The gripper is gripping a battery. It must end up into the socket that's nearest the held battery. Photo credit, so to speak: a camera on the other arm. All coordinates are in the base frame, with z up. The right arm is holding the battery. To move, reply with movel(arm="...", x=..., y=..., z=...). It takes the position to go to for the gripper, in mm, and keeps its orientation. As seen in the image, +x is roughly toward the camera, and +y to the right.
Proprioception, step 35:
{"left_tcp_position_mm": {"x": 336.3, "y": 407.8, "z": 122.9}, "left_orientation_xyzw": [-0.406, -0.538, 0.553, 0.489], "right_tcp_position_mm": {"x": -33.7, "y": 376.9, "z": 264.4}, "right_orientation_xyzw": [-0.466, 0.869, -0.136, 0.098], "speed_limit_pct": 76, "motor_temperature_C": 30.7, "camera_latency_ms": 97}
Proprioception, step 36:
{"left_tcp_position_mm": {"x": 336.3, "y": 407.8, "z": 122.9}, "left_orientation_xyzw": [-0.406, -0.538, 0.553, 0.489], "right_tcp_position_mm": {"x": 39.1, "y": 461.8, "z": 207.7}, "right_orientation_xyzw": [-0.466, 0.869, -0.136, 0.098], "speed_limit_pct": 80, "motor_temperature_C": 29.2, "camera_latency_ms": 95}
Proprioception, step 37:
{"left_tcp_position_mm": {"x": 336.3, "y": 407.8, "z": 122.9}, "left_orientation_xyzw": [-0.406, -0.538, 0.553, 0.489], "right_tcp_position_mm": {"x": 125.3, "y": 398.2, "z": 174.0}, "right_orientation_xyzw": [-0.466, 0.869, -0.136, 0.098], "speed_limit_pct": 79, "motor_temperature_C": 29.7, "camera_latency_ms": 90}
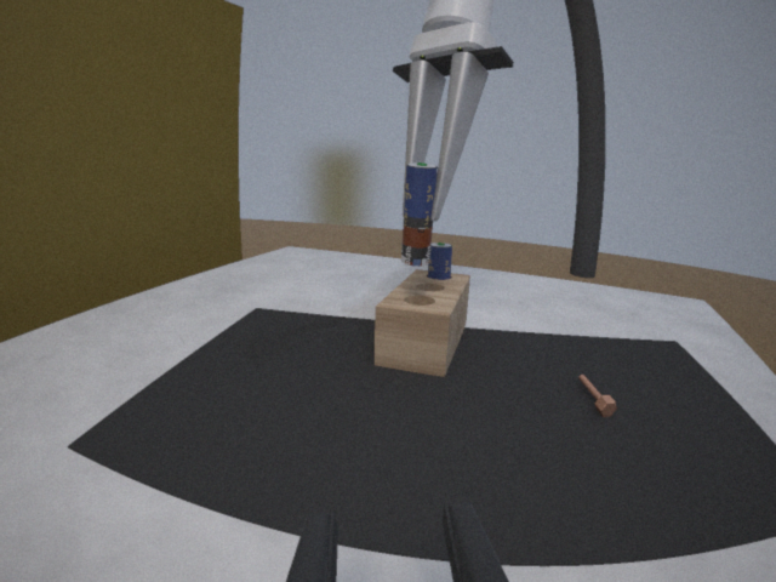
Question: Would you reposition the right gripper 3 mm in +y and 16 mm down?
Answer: movel(arm="right", x=125.3, y=401.2, z=158.0)
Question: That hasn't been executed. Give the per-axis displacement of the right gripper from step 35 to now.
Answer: {"x": 159.0, "y": 21.3, "z": -90.4}
